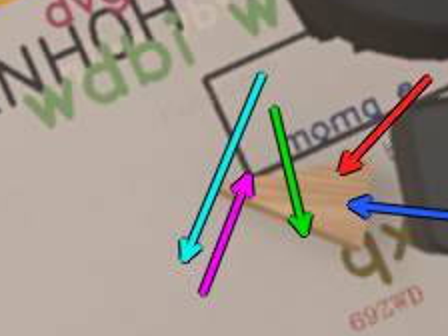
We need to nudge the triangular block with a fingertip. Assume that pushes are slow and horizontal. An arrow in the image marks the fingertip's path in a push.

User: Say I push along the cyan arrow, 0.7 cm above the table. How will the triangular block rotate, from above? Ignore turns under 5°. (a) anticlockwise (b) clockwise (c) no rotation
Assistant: a

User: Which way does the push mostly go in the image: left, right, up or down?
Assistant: down

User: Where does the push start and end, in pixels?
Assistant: From (262, 75) to (184, 258)
